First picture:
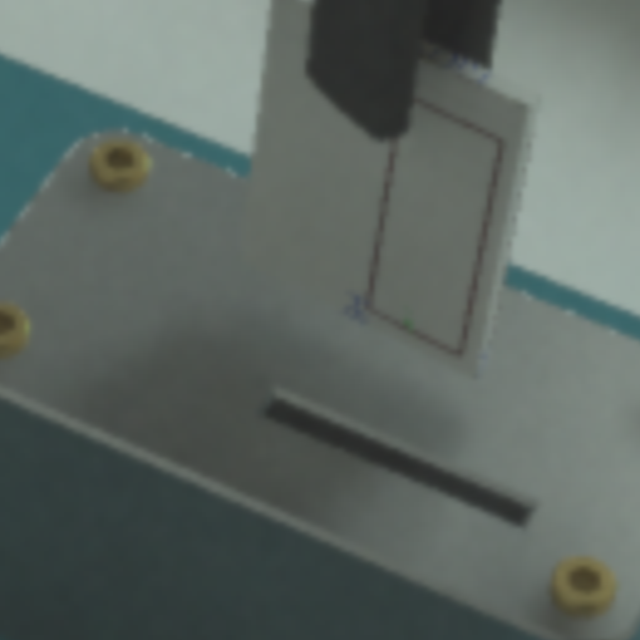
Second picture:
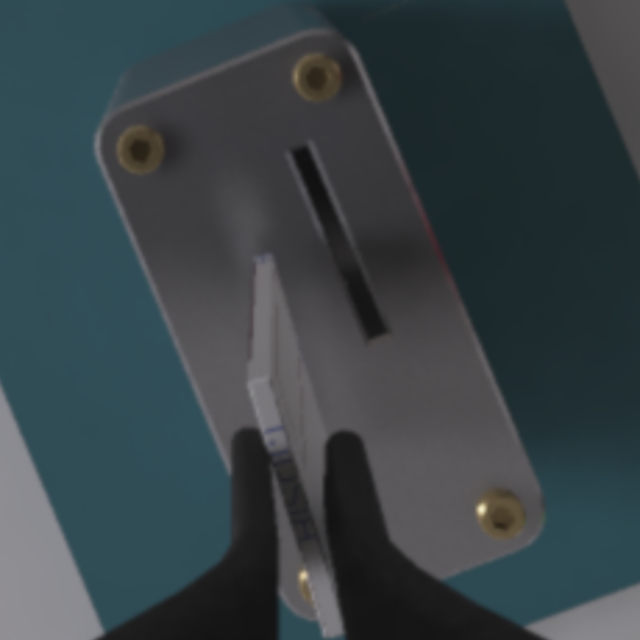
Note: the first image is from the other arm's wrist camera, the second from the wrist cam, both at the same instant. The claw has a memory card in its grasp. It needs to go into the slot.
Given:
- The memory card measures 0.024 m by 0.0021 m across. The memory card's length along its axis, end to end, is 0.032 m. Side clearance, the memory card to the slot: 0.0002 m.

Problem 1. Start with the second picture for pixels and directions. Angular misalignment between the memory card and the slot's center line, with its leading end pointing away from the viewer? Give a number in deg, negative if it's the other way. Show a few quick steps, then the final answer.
If it were straight, the memory card would be seen about 22° from end-on
It's seen about 24° from end-on
Its back end leans 24 - 22 = 2° away from the viewer, so its leading end points toward the viewer
So: -2
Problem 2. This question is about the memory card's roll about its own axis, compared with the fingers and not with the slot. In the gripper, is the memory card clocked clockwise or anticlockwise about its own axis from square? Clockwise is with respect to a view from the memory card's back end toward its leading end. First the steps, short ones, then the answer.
Across its leading end, its midline runs from (283, 355) to (301, 350)
Square in the fingers, that would run from (283, 352) to (301, 353)
So it's rolled about 17° anticlockwise
So: anticlockwise
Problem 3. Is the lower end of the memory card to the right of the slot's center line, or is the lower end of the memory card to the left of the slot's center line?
left
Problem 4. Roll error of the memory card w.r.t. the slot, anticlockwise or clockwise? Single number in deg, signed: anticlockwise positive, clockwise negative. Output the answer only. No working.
-6
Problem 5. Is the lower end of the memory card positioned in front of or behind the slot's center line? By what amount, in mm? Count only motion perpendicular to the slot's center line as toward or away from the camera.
behind, 9.6 mm
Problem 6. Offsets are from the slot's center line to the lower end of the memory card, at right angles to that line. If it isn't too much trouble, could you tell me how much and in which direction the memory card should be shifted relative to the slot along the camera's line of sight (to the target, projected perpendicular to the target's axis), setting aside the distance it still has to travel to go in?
9.6 mm toward the camera
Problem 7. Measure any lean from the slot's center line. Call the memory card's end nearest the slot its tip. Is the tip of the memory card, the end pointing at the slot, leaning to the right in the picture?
Yes
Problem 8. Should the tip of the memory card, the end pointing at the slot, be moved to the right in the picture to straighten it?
No
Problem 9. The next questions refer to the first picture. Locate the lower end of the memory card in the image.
(361, 313)
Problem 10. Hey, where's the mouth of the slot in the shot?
(396, 456)
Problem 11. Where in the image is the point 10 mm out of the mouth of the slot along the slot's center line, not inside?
(408, 383)
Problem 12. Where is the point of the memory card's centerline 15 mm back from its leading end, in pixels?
(381, 190)
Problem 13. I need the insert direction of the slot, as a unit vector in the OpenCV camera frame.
[-0.02, 0.66, 0.75]
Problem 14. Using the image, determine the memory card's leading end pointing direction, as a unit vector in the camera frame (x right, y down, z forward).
[-0.05, 0.70, 0.71]
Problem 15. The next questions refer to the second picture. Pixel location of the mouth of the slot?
(339, 244)
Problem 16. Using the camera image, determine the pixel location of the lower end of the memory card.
(292, 352)
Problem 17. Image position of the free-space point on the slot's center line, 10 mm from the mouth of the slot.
(350, 271)
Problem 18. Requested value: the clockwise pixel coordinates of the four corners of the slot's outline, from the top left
(290, 153), (309, 145), (388, 335), (369, 342)
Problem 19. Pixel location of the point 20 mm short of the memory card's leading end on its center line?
(295, 440)
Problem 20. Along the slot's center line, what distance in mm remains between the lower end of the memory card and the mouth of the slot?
3.9 mm
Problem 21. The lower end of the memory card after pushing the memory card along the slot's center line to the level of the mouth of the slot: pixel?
(289, 339)
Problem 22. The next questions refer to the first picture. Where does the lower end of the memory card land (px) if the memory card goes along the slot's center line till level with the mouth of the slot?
(357, 342)
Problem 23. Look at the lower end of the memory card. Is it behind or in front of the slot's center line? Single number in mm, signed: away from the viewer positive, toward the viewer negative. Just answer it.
12.0
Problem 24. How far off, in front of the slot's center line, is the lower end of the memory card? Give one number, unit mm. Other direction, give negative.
-12.0
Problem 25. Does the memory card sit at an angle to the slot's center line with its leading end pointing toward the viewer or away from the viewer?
toward
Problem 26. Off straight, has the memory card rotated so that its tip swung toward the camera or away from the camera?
Toward the camera
